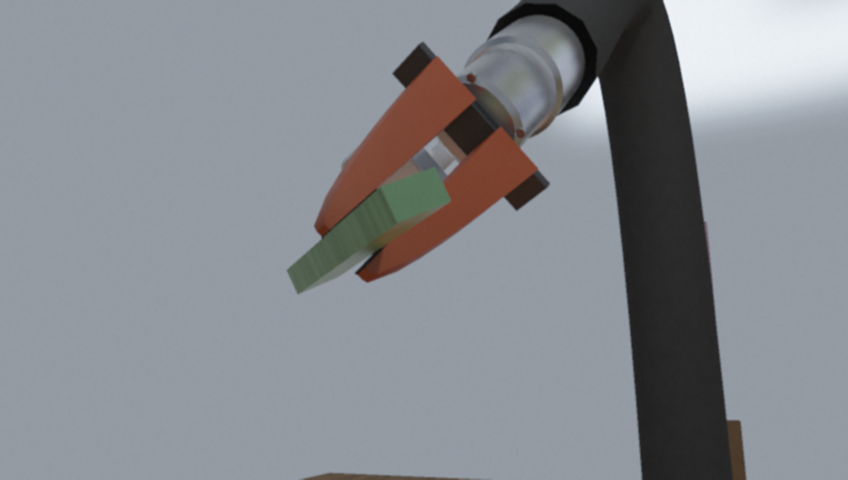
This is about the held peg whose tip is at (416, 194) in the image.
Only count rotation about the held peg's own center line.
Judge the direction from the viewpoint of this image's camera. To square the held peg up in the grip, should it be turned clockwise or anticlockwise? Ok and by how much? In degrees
anticlockwise, 19°
